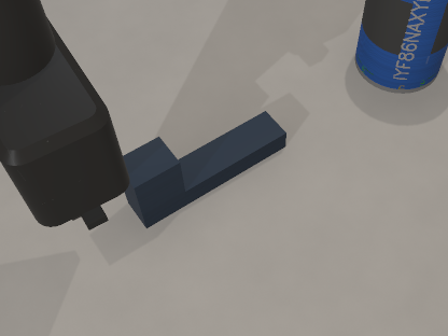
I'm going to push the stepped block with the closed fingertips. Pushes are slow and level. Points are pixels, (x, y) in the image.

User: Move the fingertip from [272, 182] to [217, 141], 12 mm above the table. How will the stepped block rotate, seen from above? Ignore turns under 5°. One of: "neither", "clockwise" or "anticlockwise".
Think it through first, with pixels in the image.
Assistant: In the image, it goes mostly left.
The center of mass is at [188, 170]. Projected to the push's height, it's at [189, 176].
The push's line passes above the center of mass.
Pushing left, above the center of mass, turns it counterclockwise.
Answer: anticlockwise
